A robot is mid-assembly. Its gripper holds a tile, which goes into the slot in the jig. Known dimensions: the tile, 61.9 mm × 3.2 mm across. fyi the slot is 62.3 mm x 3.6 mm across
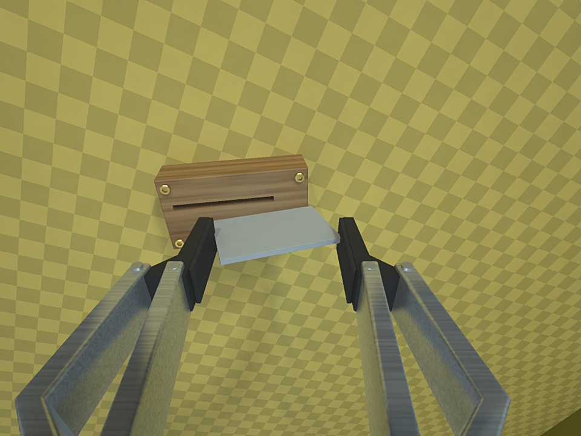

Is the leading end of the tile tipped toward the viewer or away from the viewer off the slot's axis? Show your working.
Leading end at (263, 215)
30 mm back along its center line: (276, 238)
If it were straight, that would be at (267, 244)
The difference has a component of 5.6 px toward the viewer
At about 1.55 px/mm, that's 5.6 / 1.55 = 3.6 mm
Its rear end leans asin(3.6 / 30) = 7° that way, so its leading end points away from the viewer
So: Away
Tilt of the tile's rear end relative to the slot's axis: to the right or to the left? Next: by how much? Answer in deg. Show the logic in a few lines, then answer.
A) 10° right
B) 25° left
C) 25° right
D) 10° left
Leading end at (263, 215)
30 mm back along its center line: (276, 238)
If it were straight, that would be at (267, 244)
The difference has a component of 9.6 px to the right
At about 1.9 px/mm, that's 9.6 / 1.9 = 5.1 mm
Its rear end leans asin(5.1 / 30) = 10° that way, so its leading end points to the left
So: A
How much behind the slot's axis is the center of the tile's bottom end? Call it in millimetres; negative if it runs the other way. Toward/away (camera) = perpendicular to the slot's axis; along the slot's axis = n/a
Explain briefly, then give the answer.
Leading end at (263, 215), slot at (224, 203)
Gap along the axis ≈ 12.5 mm
Pushed straight in, it lands at (262, 205)
Its miss has a component of 2.4 px away from the viewer
Scale that way ≈ 1.39 px/mm
Offset = 2.4 / 1.39 = 1.7 mm
So: 1.7
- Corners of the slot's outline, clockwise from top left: (172, 205), (273, 196), (274, 201), (173, 210)
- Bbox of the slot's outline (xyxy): [172, 196, 274, 210]
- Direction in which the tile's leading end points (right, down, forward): [-0.30, -0.40, 0.86]
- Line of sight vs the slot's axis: 29°
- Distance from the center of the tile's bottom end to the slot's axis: 24.0 mm
